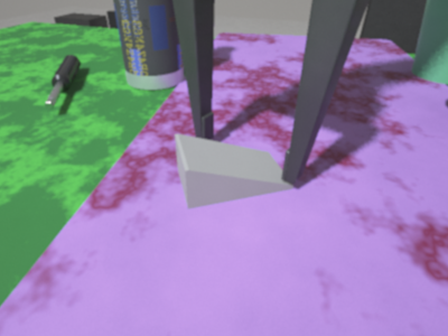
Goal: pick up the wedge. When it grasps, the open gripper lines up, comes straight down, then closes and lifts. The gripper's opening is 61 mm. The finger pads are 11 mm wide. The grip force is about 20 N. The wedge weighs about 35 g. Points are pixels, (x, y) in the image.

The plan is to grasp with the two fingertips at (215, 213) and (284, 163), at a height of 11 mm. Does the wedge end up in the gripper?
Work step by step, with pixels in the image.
Way in: clear.
The fingers overlap it by 6 mm from their tips.
They meet a corner or a slope.
That's too steep for friction to hold.
Answer: No.
